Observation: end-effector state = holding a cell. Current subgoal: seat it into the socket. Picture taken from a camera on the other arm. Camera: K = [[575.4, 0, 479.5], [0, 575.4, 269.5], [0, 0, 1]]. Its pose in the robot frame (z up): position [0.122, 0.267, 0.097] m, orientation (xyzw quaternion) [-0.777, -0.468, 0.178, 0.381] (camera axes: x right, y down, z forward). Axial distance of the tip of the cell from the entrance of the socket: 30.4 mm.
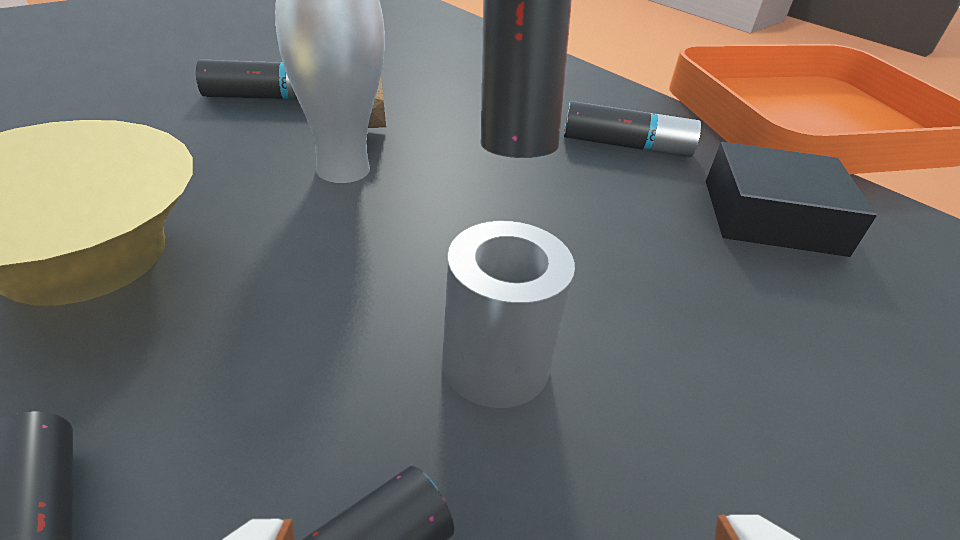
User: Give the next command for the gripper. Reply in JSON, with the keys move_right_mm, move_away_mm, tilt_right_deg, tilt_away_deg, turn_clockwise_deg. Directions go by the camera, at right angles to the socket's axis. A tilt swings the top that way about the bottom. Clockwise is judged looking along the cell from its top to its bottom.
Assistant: {"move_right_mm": 2.1, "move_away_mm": -4.5, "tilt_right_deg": 5, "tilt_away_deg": -9, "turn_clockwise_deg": 0}
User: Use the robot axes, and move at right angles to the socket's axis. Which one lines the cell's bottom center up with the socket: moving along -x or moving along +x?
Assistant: +x
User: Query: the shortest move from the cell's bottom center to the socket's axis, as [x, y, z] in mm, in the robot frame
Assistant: [4.8, -1.1, 0.0]
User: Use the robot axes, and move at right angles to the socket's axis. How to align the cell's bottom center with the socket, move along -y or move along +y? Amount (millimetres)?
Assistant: -y, 1 mm
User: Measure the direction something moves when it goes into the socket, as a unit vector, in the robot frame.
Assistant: [0.00, 0.00, -1.00]
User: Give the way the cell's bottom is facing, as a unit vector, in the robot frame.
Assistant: [0.18, -0.03, -0.98]
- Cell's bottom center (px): (519,145)
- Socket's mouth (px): (511,258)
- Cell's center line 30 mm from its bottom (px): (526,6)
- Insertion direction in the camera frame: [-0.08, 0.76, 0.65]
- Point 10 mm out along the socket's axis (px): (516,227)
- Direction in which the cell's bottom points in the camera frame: [-0.02, 0.86, 0.51]
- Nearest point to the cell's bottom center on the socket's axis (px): (526,156)
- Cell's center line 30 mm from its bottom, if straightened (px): (537,12)
